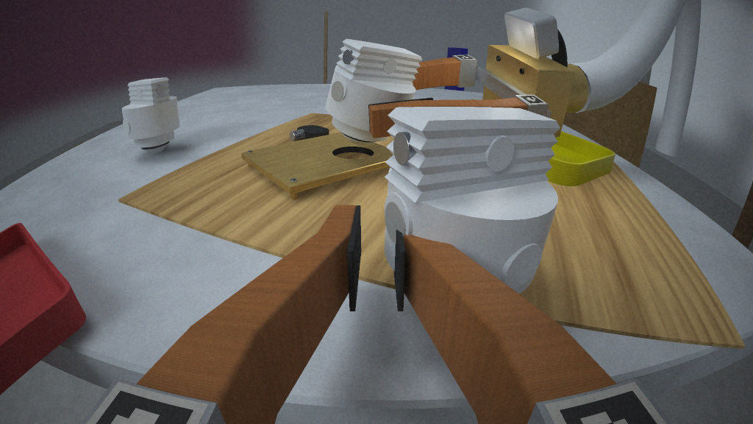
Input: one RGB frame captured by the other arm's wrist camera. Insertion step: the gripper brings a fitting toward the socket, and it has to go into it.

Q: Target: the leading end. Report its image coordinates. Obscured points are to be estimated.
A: x=356, y=140

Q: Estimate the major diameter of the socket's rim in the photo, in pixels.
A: 41 px

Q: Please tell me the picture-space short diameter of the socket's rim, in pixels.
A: 13 px

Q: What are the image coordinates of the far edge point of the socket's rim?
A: x=353, y=146

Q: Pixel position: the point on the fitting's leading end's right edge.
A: x=365, y=142

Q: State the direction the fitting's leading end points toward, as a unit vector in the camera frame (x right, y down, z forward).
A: [-0.29, 0.77, 0.56]

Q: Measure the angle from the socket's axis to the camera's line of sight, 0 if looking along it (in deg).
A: 72°

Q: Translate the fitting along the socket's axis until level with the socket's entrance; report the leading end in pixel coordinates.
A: x=356, y=152

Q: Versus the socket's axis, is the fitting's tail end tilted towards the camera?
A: yes

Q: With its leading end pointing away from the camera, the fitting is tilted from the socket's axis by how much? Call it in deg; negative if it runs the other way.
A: 9

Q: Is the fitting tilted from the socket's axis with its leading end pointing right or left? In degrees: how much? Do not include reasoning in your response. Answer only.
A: left, 14°

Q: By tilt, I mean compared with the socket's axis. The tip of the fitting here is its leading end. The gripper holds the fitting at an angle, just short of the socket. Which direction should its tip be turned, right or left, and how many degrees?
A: Right, 14 degrees
